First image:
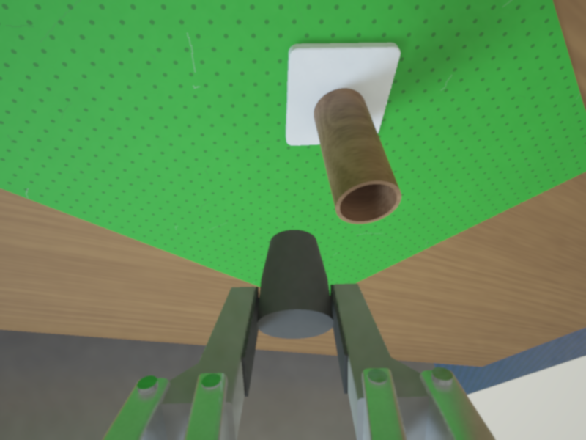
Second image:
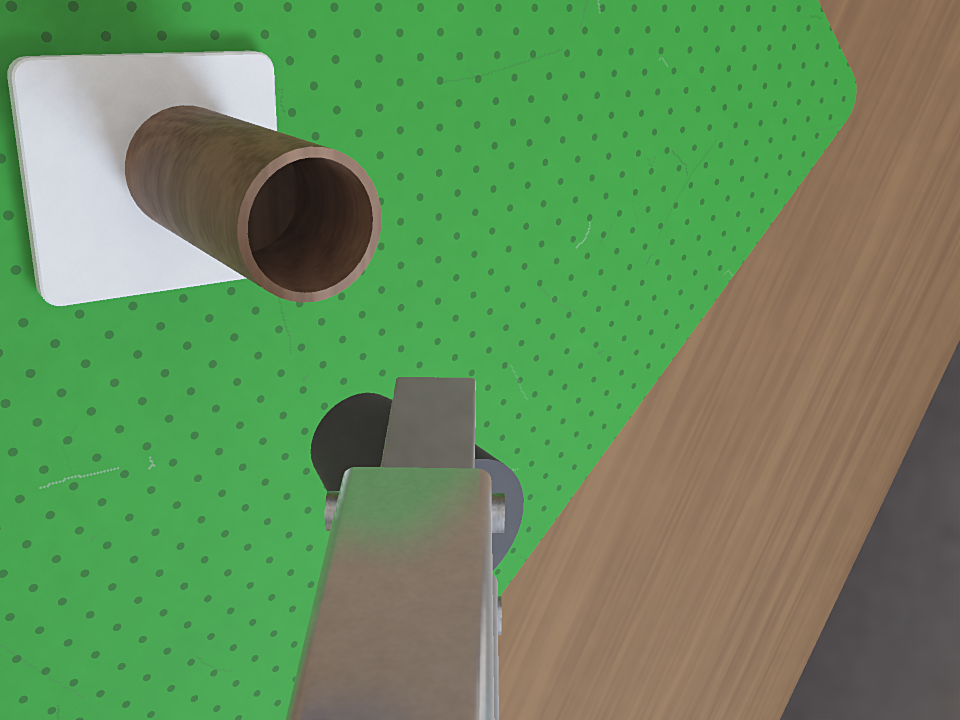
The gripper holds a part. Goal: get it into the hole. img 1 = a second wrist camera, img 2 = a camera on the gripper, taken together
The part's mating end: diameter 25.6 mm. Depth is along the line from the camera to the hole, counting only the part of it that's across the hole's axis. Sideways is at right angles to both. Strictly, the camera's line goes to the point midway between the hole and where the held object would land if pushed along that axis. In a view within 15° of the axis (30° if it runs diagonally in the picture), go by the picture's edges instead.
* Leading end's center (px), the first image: [293, 243]
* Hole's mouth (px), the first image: [368, 203]
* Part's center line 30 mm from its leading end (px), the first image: [295, 312]
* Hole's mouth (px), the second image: [312, 226]
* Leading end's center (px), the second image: [356, 439]
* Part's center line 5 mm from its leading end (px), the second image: [369, 451]
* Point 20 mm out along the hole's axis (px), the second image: [362, 249]
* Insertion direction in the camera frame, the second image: [-0.56, -0.30, 0.77]
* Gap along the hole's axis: 19.8 mm
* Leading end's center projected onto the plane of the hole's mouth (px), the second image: [311, 404]
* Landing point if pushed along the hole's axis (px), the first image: [288, 206]
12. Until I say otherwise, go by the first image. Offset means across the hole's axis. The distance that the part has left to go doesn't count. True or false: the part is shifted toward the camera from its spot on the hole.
True
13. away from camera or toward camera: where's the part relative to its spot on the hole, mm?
toward camera, 11.2 mm
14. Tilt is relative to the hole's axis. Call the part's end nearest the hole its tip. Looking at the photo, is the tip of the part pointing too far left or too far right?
It's pointing too far right.
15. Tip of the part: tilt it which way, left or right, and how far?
5° to the left
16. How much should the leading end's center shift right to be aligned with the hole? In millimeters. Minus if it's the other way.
35.1
